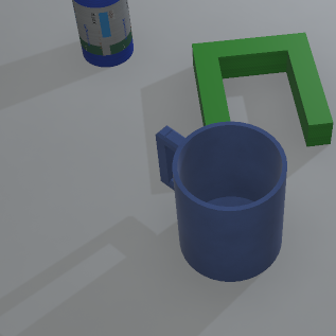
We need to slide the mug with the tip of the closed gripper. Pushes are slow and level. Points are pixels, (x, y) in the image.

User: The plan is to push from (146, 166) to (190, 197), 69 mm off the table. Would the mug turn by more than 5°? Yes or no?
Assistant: Yes

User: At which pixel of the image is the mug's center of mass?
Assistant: (224, 203)

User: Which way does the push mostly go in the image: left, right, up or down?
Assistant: right
